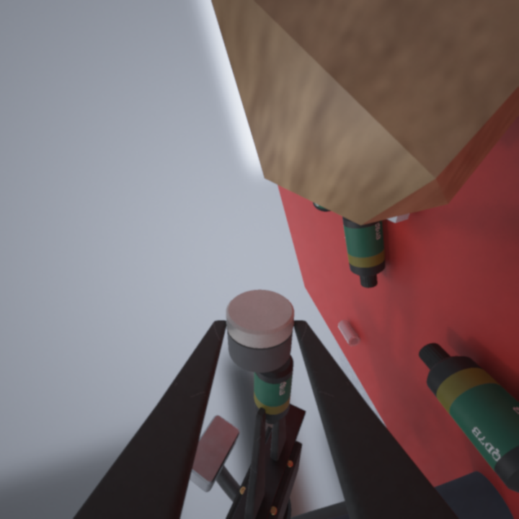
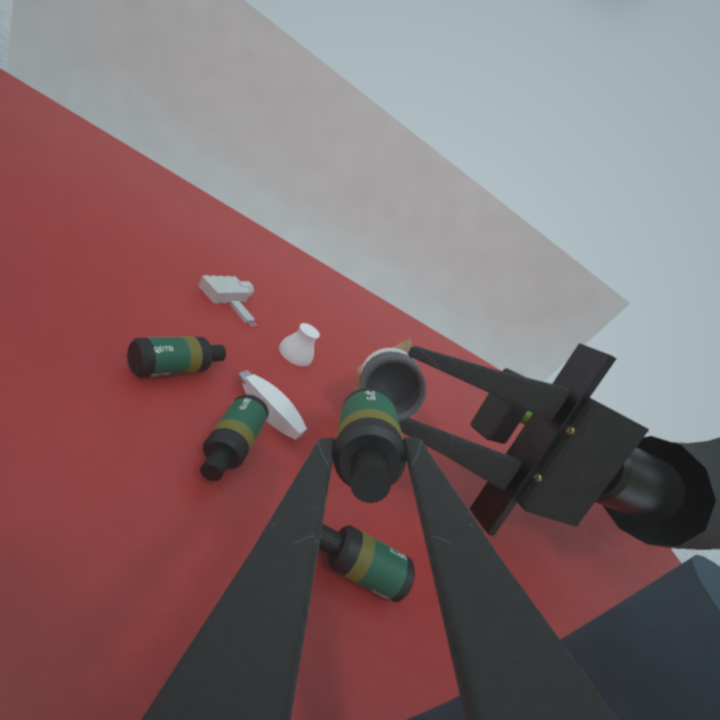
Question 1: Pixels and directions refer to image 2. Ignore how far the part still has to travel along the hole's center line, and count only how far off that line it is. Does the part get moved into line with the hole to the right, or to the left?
right

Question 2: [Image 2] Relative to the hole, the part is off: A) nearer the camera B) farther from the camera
B

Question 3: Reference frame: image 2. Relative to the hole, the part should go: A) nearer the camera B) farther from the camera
A

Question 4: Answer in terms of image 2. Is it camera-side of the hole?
No.
